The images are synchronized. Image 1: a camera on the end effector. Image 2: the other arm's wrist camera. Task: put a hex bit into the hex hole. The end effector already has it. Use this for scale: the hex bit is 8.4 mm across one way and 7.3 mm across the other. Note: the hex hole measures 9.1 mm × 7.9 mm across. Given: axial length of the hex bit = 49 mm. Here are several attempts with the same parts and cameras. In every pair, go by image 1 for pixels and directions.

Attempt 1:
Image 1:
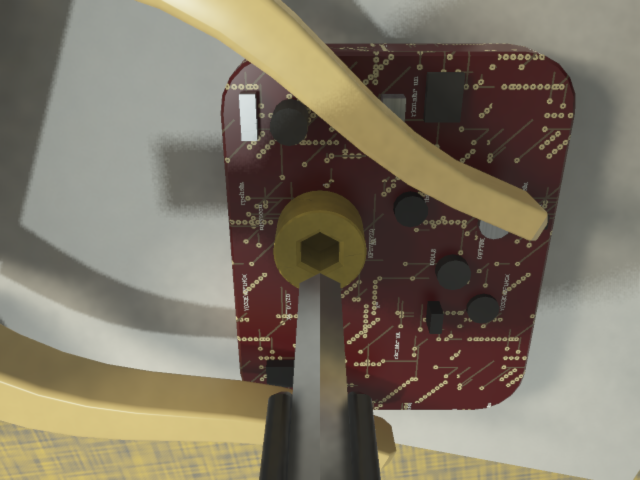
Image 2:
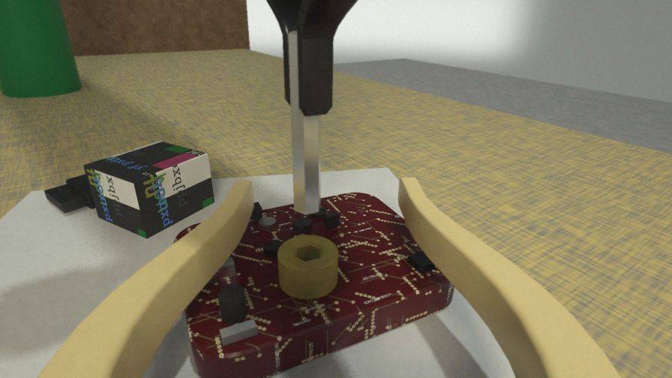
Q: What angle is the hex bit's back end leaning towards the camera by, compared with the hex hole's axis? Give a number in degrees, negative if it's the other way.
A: 0.0

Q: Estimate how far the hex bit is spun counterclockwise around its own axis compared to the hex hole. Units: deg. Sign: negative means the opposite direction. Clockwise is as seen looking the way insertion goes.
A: 0.0

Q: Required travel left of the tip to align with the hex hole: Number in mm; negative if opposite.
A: 0.0

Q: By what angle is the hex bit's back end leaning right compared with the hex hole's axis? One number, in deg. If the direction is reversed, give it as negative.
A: 0.0

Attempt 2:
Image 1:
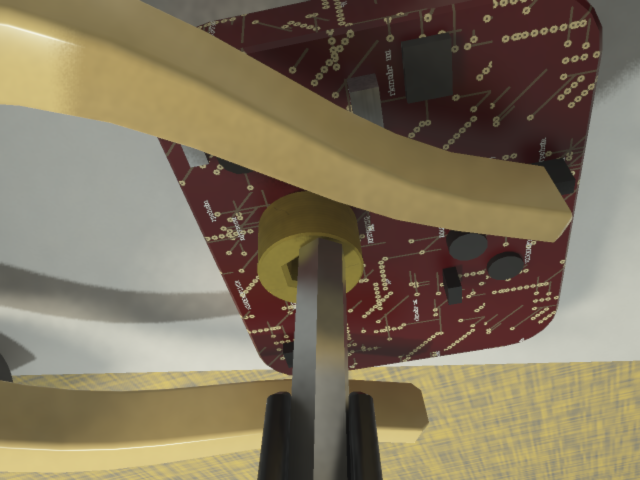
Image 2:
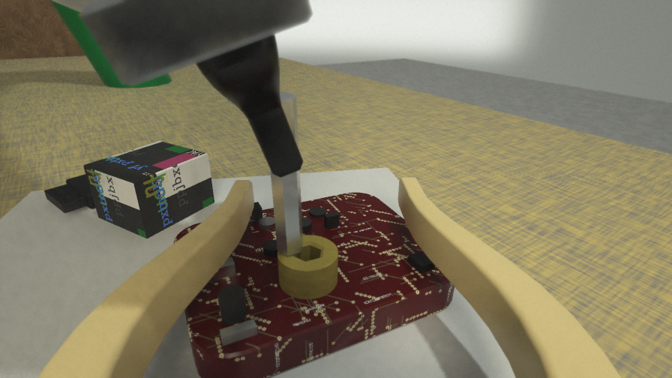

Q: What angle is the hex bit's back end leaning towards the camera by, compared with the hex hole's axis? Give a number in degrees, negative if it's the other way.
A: 2.1

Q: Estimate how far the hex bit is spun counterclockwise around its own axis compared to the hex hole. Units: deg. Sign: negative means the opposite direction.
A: -1.1

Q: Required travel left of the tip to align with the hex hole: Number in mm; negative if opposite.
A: 2.3

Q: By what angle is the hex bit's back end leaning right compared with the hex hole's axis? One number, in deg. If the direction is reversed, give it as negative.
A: -4.2

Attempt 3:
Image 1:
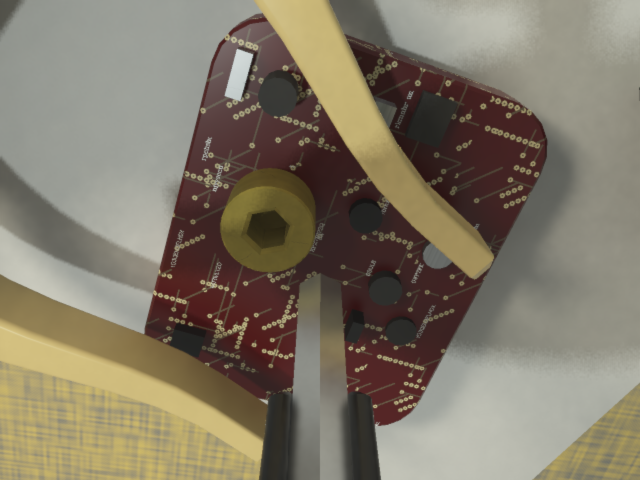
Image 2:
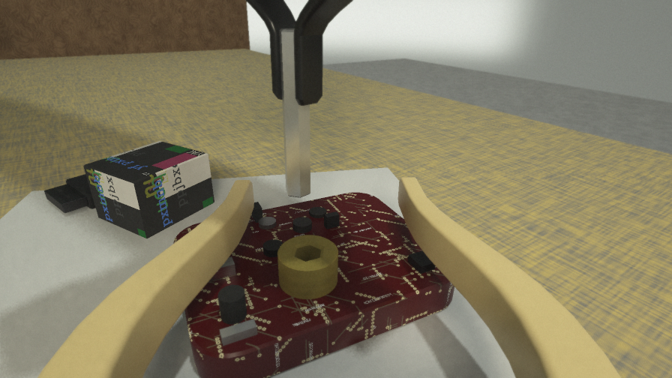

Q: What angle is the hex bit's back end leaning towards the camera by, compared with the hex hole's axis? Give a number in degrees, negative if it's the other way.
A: 0.1

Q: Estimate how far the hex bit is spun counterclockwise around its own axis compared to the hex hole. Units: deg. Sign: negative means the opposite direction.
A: 18.8

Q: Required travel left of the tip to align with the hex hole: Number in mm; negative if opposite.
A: 11.0

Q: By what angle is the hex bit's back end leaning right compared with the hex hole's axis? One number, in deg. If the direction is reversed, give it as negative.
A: -0.1

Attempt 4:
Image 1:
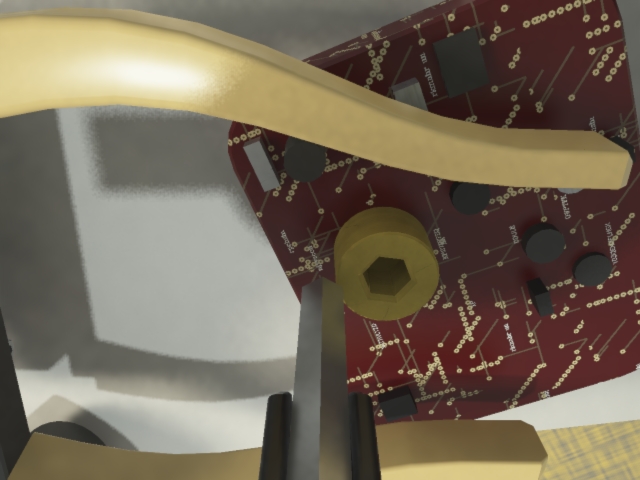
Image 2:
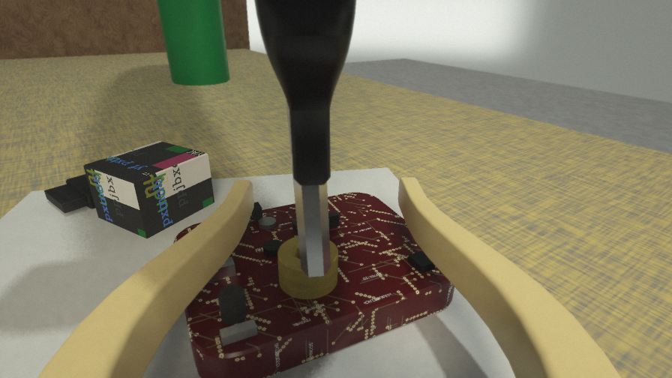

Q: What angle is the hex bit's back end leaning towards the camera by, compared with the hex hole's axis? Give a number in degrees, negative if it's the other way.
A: 3.1

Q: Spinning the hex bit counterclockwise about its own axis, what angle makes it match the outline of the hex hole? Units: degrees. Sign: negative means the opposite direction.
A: 21.8

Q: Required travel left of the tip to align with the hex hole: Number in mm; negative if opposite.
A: -12.1

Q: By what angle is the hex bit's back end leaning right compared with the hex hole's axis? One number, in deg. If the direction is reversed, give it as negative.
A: -0.9

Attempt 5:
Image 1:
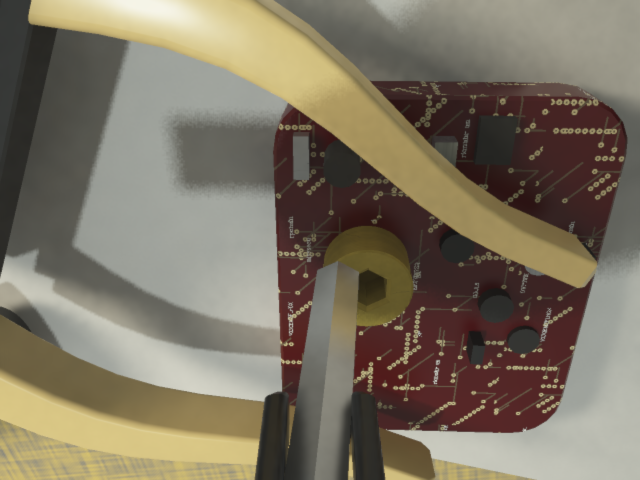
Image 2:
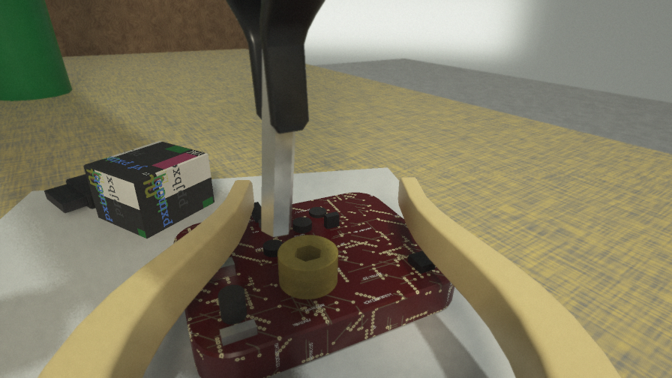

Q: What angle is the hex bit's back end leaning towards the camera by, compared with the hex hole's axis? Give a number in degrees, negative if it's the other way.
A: -3.1

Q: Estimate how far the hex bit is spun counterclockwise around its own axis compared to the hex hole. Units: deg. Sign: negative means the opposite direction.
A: 0.2

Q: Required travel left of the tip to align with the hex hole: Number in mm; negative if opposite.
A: -5.6

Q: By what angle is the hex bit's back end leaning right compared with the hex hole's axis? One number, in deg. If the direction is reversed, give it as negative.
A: -3.1
